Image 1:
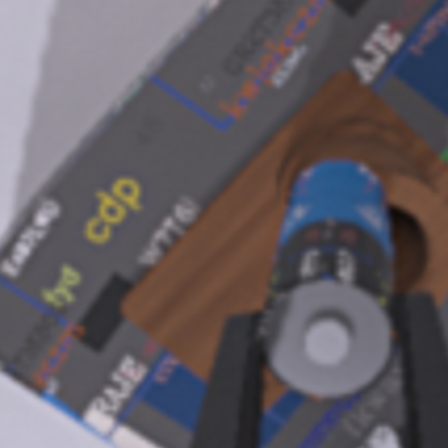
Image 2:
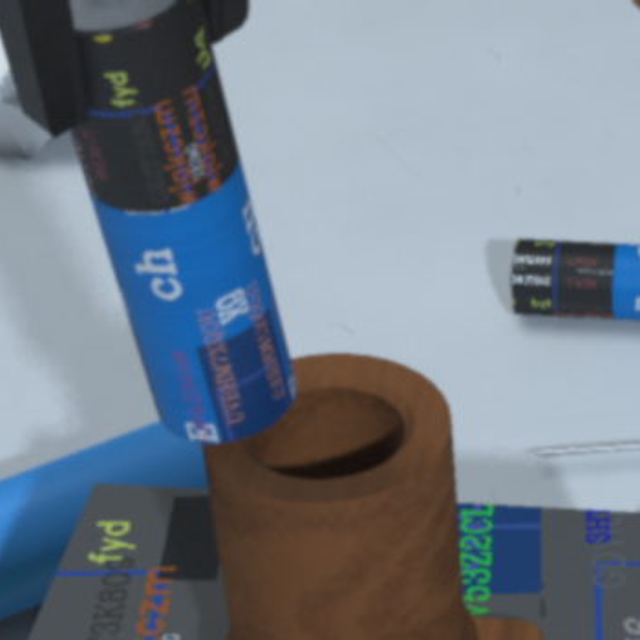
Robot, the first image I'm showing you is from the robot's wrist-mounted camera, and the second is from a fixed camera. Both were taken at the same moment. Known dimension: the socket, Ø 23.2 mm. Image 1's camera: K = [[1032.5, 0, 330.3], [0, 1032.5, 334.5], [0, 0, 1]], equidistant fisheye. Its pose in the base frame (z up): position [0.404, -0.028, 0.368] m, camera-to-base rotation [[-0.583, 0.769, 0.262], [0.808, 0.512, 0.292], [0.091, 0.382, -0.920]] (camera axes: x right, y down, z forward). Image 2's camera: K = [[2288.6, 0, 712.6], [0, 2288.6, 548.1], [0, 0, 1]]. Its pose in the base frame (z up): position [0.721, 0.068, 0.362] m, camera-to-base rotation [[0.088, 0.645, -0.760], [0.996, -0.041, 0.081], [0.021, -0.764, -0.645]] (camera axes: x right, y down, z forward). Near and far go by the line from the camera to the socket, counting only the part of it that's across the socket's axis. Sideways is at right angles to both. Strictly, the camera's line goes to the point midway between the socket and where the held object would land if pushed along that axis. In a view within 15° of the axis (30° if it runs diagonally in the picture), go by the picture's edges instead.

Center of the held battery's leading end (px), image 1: (338, 207)
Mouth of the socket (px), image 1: (379, 255)
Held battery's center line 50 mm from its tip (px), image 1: (331, 291)
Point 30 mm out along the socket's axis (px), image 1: (400, 303)
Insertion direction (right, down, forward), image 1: [-0.09, -0.38, 0.92]
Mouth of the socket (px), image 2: (326, 425)
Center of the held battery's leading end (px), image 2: (227, 397)
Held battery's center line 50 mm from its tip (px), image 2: (149, 119)
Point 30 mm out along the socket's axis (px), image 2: (308, 255)
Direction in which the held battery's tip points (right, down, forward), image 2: [0.06, 0.70, 0.71]
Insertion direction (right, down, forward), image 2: [-0.02, 0.76, 0.65]
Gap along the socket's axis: 2.7 mm
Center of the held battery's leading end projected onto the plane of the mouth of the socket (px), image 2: (229, 412)
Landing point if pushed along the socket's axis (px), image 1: (336, 203)

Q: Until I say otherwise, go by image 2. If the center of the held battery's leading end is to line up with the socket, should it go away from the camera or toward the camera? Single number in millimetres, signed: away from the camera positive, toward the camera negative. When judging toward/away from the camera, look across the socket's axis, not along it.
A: -6.0

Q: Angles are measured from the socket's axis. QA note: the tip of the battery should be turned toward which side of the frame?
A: Left

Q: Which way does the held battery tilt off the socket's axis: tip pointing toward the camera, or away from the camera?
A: Away

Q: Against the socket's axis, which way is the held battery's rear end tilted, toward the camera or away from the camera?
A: Toward

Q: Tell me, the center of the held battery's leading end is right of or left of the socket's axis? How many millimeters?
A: Left, 14.1 mm

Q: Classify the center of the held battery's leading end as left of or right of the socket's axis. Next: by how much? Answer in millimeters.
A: Left, 14.1 mm

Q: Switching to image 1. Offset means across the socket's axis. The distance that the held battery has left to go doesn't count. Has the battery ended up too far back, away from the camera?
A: No

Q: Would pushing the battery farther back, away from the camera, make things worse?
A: No
